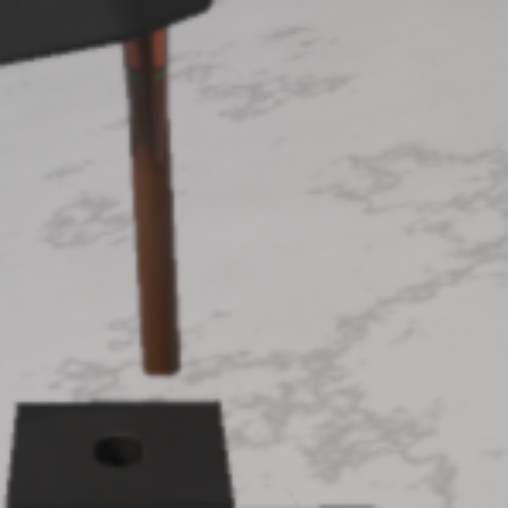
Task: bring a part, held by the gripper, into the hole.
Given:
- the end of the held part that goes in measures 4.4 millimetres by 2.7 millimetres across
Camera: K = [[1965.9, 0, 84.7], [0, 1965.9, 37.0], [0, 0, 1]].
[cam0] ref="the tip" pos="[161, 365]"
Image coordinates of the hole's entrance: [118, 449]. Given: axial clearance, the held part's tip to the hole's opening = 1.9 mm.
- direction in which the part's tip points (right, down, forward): [0.06, 0.97, 0.22]
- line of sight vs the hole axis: 66 deg
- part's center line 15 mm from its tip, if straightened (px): [159, 150]
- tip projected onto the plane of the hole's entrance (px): [161, 391]
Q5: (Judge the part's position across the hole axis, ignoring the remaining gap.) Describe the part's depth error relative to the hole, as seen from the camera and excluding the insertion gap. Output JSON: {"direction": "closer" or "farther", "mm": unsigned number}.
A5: {"direction": "farther", "mm": 9}
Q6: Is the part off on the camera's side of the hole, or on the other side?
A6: the other side
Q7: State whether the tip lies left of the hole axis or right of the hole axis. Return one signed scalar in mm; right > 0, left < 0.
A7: 3
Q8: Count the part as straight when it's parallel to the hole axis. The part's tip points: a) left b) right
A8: b
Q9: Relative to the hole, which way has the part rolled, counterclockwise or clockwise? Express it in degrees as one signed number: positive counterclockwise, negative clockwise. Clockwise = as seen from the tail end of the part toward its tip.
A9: 0
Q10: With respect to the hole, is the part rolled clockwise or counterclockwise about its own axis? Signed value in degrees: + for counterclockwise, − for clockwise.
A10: 0
